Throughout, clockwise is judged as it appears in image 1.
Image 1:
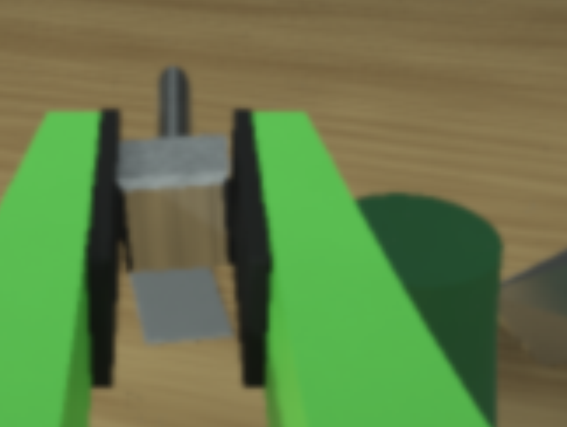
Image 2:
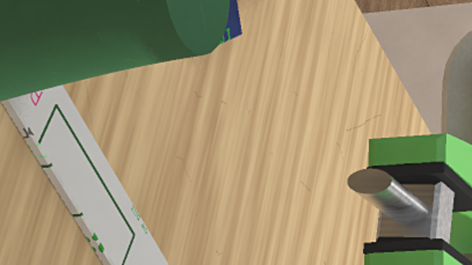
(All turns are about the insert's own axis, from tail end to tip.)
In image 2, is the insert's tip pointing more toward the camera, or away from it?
Toward
